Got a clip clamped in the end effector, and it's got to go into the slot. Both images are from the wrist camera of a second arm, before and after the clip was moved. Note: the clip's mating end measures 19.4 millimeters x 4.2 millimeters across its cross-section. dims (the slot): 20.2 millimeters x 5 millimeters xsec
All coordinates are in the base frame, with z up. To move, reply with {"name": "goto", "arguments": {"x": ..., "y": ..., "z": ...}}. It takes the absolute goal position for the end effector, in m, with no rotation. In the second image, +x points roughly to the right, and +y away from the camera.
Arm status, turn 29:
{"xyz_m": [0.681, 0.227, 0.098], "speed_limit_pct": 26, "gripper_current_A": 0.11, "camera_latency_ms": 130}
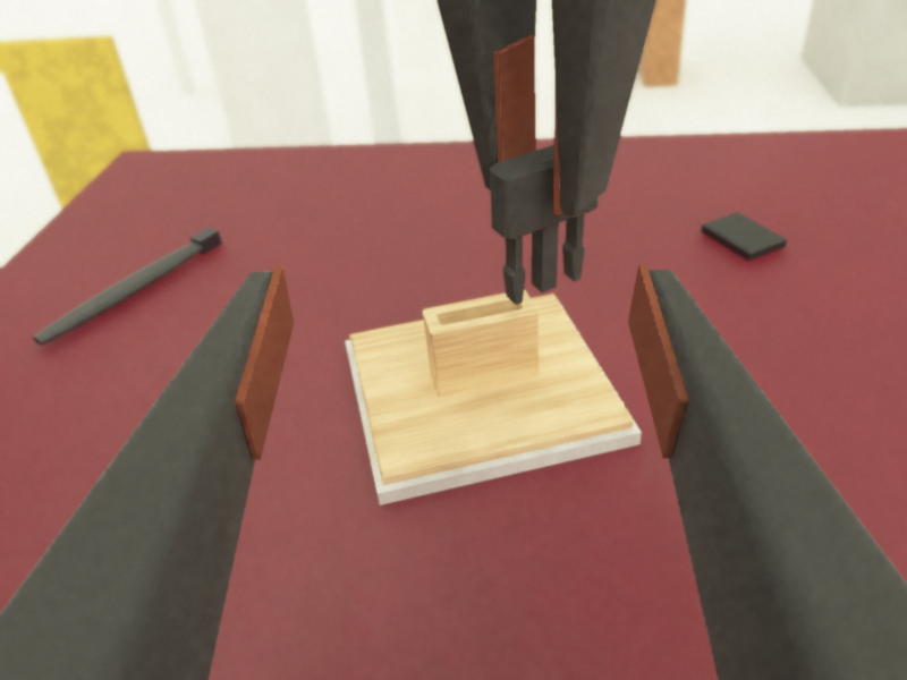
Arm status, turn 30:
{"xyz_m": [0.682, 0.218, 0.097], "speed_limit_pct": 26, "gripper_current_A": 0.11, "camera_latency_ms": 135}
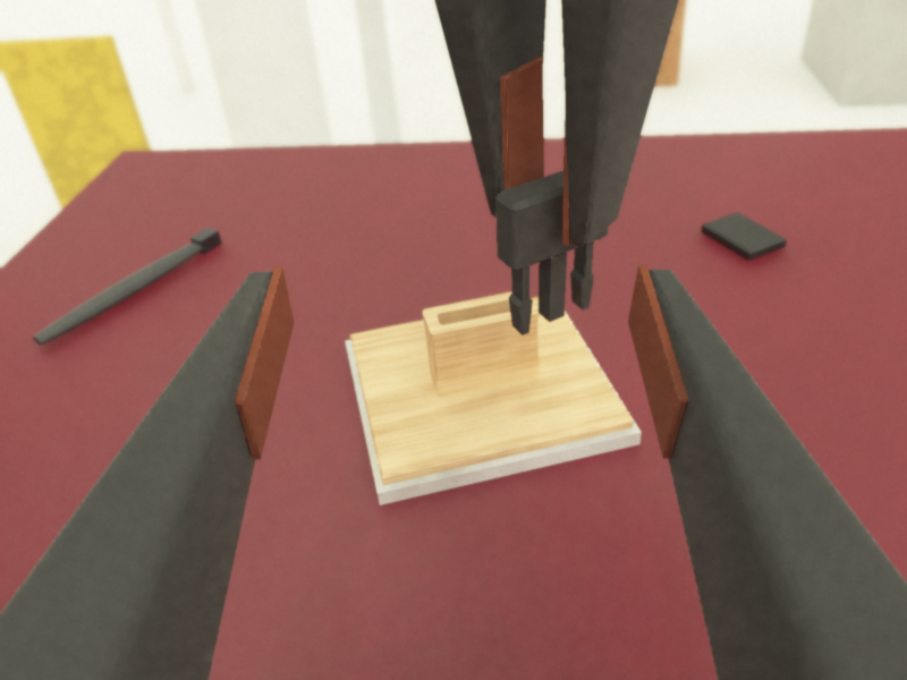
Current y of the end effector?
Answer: 0.218
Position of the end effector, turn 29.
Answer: [0.681, 0.227, 0.098]
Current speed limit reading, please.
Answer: 26%
